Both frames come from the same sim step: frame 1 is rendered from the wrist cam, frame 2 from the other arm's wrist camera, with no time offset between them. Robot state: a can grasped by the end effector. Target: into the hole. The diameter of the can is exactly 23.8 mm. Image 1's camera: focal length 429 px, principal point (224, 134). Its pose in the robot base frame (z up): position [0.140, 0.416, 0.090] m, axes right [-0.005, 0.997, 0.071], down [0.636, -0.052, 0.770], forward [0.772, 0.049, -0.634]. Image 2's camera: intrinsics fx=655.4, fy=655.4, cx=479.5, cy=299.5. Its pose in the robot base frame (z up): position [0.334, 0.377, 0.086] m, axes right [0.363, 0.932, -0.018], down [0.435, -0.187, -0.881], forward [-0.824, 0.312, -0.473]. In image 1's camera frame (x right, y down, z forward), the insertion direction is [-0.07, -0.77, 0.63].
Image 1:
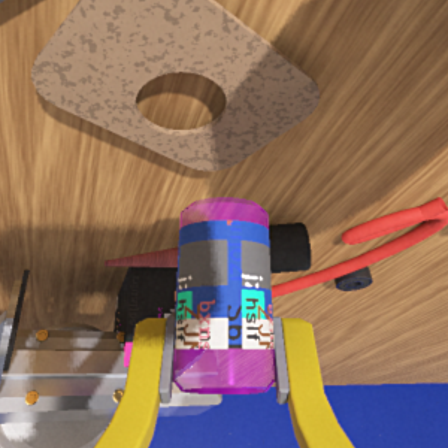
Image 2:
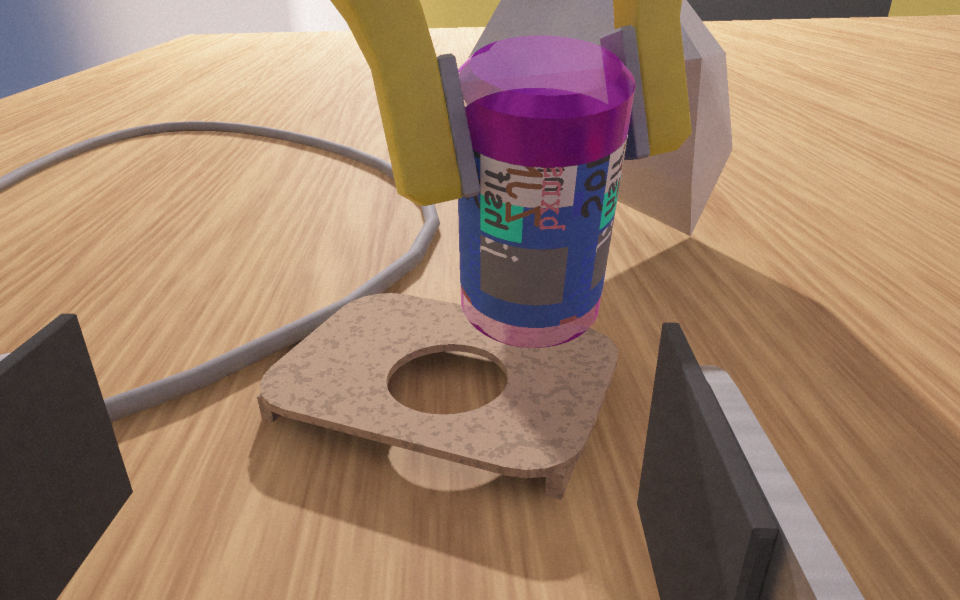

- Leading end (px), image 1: (223, 208)
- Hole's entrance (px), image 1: (181, 106)
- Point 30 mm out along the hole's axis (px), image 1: (182, 200)
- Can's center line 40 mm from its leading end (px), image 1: (223, 375)
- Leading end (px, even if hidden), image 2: (529, 307)
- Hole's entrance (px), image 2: (447, 376)
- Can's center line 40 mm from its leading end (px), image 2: (543, 85)
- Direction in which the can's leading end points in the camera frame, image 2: [0.00, 0.75, 0.66]
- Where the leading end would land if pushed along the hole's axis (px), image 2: (527, 412)
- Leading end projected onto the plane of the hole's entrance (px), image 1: (218, 143)

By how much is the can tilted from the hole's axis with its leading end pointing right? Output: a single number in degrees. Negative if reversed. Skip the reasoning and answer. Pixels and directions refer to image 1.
3.9

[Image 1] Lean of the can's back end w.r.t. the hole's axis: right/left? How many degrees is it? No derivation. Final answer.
Left, 3.9°

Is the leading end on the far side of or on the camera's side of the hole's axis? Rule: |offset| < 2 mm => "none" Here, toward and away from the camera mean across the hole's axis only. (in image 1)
Far side

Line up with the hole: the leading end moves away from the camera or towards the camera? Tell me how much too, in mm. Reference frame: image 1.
Towards, 17.3 mm

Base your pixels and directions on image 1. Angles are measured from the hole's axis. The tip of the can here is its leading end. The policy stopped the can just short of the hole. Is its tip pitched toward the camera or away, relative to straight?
Its tip is pitched toward the camera.

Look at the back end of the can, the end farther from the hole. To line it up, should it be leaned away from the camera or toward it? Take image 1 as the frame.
Toward it

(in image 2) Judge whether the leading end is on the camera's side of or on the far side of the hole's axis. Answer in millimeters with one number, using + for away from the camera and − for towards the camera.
-12.5

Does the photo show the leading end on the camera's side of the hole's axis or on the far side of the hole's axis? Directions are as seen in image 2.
Camera's side
